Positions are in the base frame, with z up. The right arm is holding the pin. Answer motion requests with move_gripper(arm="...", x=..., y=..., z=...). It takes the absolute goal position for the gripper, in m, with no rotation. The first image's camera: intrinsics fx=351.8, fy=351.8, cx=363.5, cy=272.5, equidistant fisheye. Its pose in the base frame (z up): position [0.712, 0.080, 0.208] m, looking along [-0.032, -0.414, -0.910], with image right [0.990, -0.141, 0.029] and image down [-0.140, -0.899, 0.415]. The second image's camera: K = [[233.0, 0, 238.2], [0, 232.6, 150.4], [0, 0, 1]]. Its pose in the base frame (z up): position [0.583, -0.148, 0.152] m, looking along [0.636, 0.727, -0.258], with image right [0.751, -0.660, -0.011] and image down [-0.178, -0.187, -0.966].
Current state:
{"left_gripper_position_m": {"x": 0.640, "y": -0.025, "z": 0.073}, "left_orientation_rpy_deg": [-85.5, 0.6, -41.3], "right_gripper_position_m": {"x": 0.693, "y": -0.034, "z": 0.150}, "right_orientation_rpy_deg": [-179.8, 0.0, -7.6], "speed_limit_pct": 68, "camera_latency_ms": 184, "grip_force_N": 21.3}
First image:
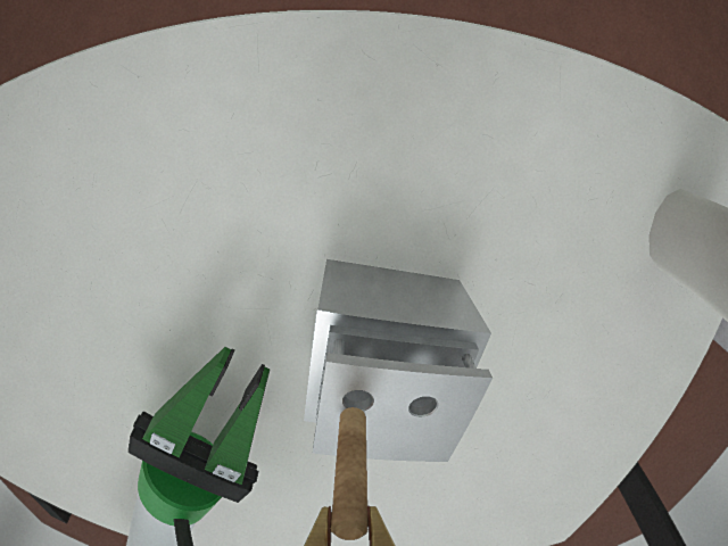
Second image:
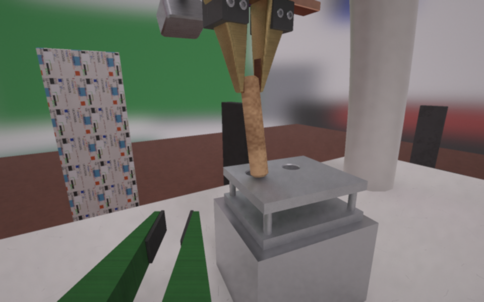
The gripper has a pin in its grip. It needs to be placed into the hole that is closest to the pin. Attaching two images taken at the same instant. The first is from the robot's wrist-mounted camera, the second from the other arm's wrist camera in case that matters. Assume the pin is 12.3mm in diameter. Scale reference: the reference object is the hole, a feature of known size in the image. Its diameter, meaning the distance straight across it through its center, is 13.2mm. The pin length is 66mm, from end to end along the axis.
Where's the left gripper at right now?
{"x": 0.640, "y": -0.025, "z": 0.073}
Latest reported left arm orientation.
[-85.5, 0.6, -41.3]
